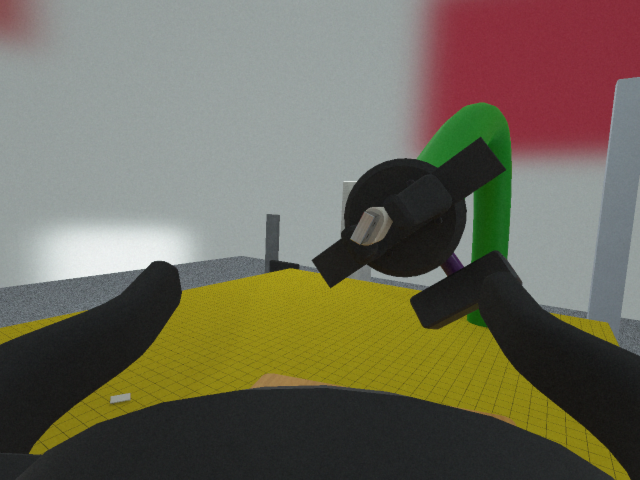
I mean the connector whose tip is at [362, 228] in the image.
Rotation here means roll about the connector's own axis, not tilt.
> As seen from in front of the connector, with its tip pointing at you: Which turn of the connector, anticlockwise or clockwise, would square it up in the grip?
Clockwise

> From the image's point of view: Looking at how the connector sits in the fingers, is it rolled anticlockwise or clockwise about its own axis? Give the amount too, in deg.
Anticlockwise, 27 deg
